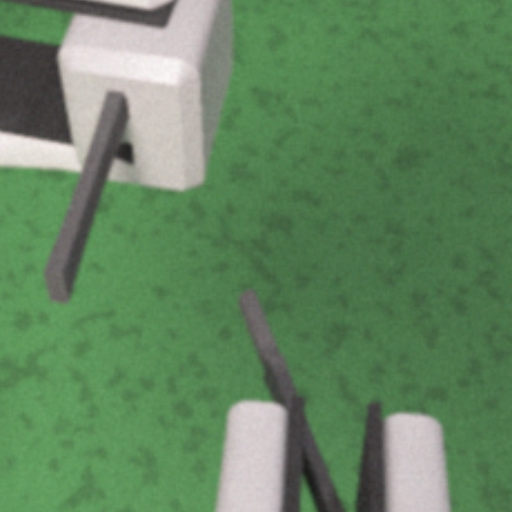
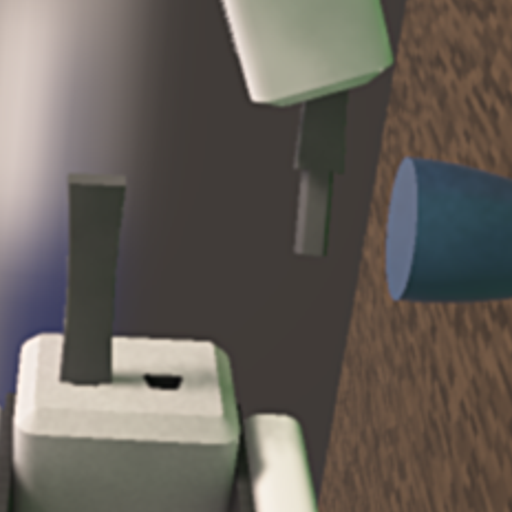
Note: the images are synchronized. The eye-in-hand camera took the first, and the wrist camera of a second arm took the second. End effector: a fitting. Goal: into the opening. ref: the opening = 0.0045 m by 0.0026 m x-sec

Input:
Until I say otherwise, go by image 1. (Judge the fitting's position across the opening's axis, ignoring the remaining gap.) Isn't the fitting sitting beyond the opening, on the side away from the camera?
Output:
Yes
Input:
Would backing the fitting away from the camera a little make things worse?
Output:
Yes
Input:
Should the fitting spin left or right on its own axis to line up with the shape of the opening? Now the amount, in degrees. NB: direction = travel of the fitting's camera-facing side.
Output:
5° left
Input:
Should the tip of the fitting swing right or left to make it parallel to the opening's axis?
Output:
Right
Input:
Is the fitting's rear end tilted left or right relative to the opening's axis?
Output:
Right
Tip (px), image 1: (245, 297)
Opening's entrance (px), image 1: (123, 152)
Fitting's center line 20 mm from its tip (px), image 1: (297, 429)
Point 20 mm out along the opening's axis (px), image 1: (81, 282)
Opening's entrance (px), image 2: (163, 382)
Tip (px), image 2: (311, 254)
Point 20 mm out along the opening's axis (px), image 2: (177, 236)
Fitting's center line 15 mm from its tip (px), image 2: (321, 138)
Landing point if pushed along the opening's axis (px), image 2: (303, 302)
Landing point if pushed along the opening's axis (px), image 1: (254, 253)
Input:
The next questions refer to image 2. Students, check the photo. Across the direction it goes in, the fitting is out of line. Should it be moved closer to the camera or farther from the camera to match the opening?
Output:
Closer
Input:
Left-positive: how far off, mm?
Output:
-16 mm
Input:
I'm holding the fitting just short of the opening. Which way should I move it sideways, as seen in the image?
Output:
Left.
